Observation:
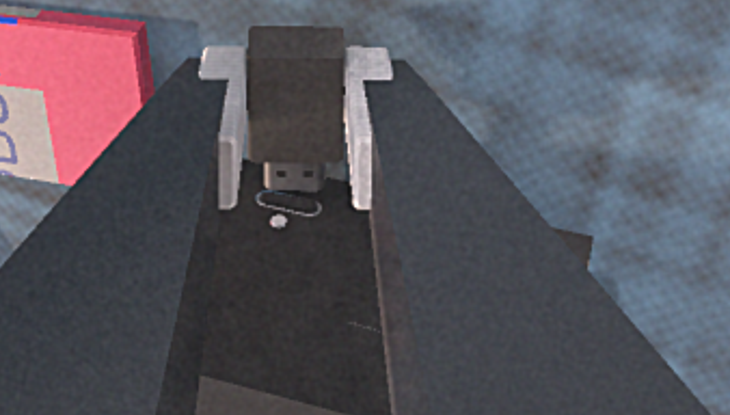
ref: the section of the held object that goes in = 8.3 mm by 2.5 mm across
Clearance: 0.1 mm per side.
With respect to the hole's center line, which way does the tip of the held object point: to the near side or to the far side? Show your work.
If it were straight, the held object would be seen about 51° from end-on
It's seen about 47° from end-on
Its tail end leans 51 - 47 = 4° to the near side, so its tip points to the far side
Final answer: Far side
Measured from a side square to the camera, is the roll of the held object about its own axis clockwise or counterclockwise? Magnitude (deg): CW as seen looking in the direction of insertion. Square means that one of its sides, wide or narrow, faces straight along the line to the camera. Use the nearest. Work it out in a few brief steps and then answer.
Across its tip, its midline runs from (265, 185) to (325, 185)
Square to the camera, that would run from (265, 185) to (325, 185)
So it's rolled about 0°
Final answer: 0°
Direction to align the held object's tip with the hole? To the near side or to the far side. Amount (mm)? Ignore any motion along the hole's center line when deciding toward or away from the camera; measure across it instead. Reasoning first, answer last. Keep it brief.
Tip at (295, 185), hole at (288, 203)
Gap along the axis ≈ 1.2 mm
Pushed straight in, it lands at (294, 192)
Its miss has a component of 11.2 px to the far side
Scale that way ≈ 4.78 px/mm
Offset = 11.2 / 4.78 = 2.3 mm
Final answer: Near side, 2.3 mm
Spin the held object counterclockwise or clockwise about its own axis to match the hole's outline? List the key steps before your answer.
Across its tip, its midline runs from (265, 185) to (325, 185)
Matched to the hole, that would run from (266, 179) to (323, 192)
So it's rolled about 18° counterclockwise
Final answer: Clockwise
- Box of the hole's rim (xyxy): [258, 192, 319, 214]
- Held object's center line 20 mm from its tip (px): (295, 70)
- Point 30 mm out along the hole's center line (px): (293, 16)
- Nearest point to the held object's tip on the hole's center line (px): (288, 196)
